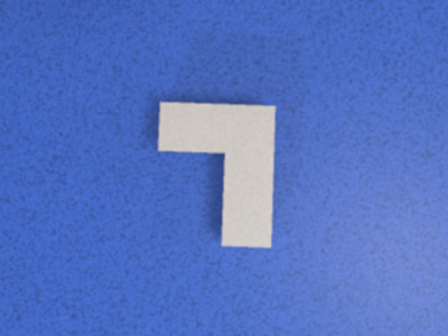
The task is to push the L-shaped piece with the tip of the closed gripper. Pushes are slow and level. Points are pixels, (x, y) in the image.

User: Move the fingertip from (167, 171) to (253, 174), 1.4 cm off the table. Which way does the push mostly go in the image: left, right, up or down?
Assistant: right

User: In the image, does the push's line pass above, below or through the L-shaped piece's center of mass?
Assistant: Below it

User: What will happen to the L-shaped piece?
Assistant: It slides, and turns counterclockwise by about 30° (seen from above).
